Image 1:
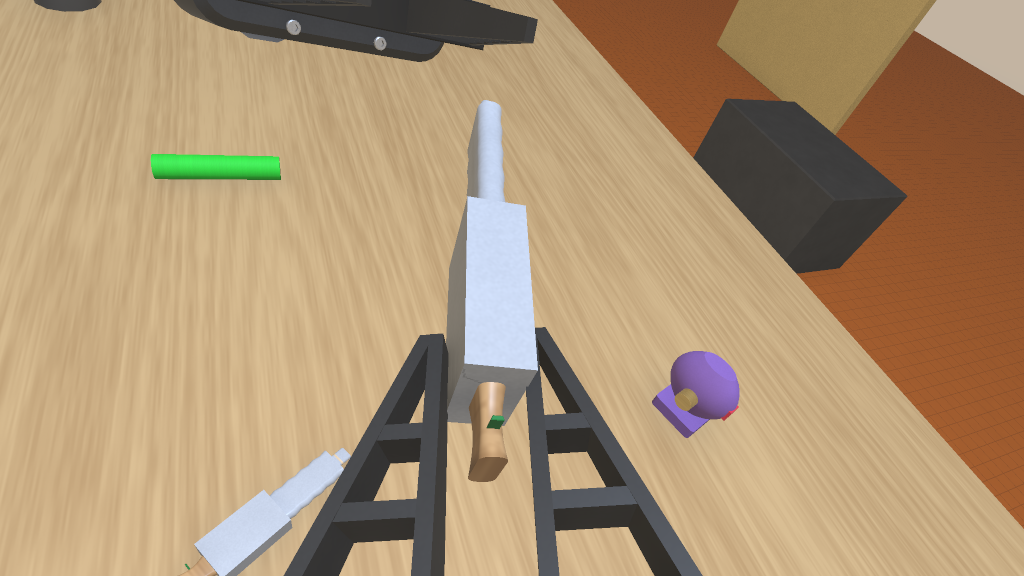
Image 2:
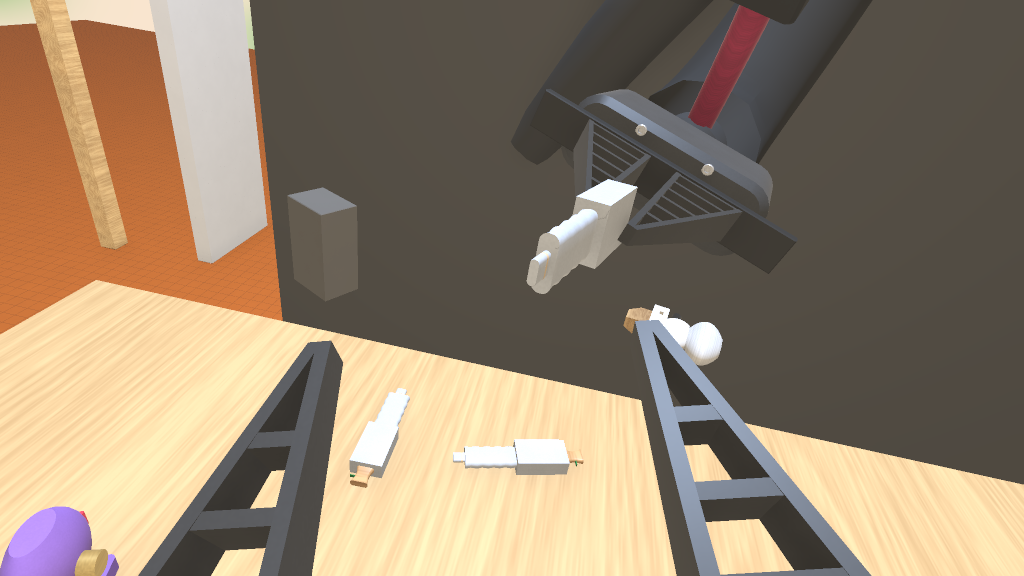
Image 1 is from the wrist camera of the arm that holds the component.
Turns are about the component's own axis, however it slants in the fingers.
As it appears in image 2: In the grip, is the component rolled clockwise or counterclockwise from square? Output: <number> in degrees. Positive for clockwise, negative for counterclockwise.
-17
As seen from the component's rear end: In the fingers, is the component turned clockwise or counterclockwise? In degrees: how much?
17° clockwise
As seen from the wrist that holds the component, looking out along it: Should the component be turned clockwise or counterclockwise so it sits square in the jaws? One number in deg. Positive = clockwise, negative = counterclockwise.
-17
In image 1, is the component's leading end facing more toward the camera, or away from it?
Away
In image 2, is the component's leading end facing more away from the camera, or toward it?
Toward
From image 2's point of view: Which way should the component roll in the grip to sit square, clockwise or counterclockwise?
Clockwise
